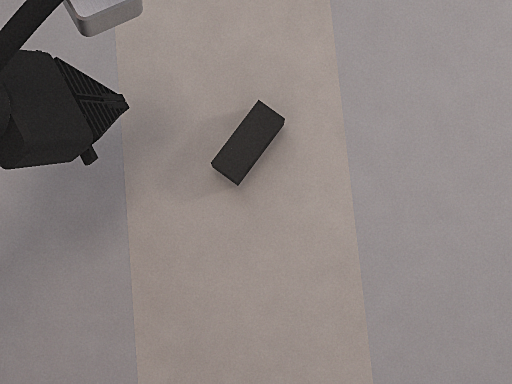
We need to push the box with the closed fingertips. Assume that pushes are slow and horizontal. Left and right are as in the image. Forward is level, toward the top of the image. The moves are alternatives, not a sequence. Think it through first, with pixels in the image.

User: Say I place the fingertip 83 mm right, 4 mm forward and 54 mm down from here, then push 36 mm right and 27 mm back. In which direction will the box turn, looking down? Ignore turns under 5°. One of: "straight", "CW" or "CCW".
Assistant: Center of mass: (248, 143)
Path: (224, 118) to (264, 147)
Looking along the push, its line passes 6 mm left of the center of mass.
Pushing on the left turns it clockwise.
Answer: CW

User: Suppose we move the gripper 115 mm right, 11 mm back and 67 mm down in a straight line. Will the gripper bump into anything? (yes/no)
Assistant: Path of the gripper's tip: (118, 107) to (259, 138)
Height above the table: 61 mm to -7 mm
After 97 mm, a finger hits the box at (232, 134).
Answer: yes

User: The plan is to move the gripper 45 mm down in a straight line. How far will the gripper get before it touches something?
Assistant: Path of the gripper's tip: (118, 107) to (129, 120)
Height above the table: 61 mm to 16 mm
Nothing is in the way.
Answer: All the way

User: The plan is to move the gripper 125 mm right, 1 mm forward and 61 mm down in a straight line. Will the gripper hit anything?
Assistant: Path of the gripper's tip: (118, 107) to (270, 123)
Height above the table: 61 mm to -1 mm
After 102 mm, a finger hits the box at (242, 121).
Answer: Yes

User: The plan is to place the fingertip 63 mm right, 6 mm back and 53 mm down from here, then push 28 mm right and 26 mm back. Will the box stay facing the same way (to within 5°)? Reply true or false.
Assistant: Center of mass: (248, 143)
Path: (201, 128) to (232, 157)
Looking along the push, its line passes 18 mm right of the center of mass.
Pushing on the right turns it counterclockwise.
Answer: false

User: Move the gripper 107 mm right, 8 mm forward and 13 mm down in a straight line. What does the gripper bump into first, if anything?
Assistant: Path of the gripper's tip: (118, 107) to (249, 102)
Height above the table: 61 mm to 47 mm
Nothing is in the way.
Answer: Nothing
